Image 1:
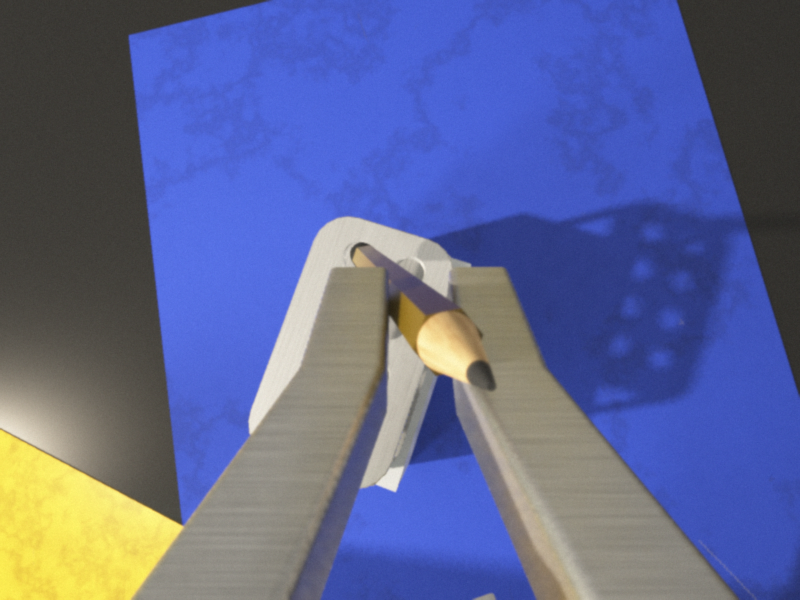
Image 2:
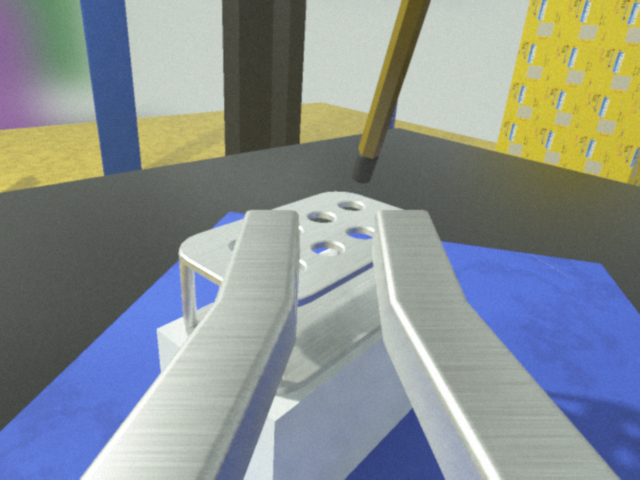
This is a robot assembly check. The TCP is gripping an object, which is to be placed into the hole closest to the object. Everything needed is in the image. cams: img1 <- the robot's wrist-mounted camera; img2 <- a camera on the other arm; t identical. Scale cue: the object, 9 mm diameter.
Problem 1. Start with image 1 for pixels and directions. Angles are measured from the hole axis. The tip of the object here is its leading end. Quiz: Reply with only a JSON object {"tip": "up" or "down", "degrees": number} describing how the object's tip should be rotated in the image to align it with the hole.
{"tip": "down", "degrees": 18}
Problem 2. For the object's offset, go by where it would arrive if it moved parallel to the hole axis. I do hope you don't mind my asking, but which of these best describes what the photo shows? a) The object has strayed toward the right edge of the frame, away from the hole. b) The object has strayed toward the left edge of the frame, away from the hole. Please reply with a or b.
a
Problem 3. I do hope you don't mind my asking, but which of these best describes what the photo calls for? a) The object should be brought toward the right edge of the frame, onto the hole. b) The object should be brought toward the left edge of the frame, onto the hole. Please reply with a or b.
b
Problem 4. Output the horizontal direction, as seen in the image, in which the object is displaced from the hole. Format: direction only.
right
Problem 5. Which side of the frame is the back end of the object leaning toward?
Right
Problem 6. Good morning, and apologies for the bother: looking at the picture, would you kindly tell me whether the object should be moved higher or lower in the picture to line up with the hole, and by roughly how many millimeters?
Higher, by 3 mm
